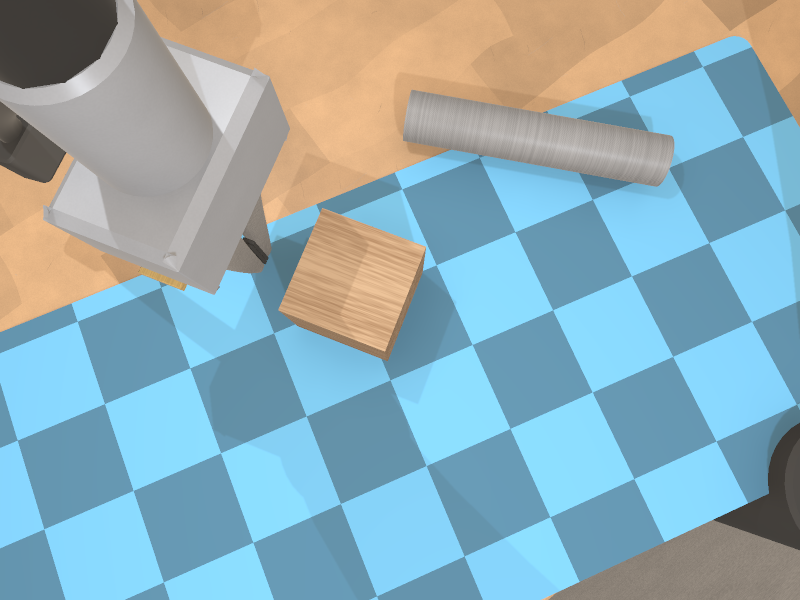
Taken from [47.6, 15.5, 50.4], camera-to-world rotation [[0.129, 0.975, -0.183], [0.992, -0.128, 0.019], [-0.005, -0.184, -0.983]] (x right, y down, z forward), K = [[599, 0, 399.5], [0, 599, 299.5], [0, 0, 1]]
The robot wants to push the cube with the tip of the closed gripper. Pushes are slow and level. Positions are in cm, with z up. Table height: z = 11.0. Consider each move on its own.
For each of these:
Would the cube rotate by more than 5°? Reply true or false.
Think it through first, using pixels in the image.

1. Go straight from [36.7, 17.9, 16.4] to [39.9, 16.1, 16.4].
Center of mass: [357, 289]
Path: [418, 220] to [396, 276]
Looking along the push, its line passes 2.2 cm left of the center of mass.
Pushing on the left turns it clockwise.
Answer: true

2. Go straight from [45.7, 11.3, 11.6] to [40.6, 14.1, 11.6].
Center of mass: [357, 289]
Path: [335, 389] to [368, 307]
Looking along the push, its line passes 0.7 cm right of the center of mass.
Pushing on the right turns it counterclockwise.
Answer: true

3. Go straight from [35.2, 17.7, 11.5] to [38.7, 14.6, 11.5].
Center of mass: [357, 289]
Path: [411, 222] to [373, 278]
The line of the push goes through the center of mass.
That leaves almost no lever to turn it.
Answer: false
